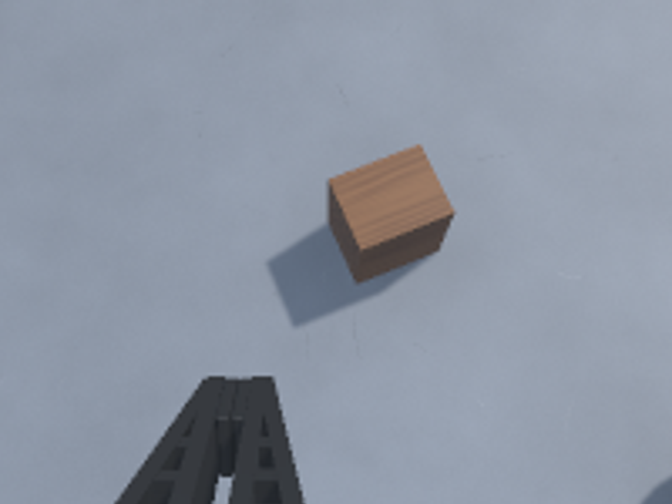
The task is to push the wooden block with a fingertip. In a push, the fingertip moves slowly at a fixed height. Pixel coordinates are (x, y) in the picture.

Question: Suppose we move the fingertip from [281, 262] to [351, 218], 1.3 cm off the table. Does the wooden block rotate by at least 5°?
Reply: Yes.
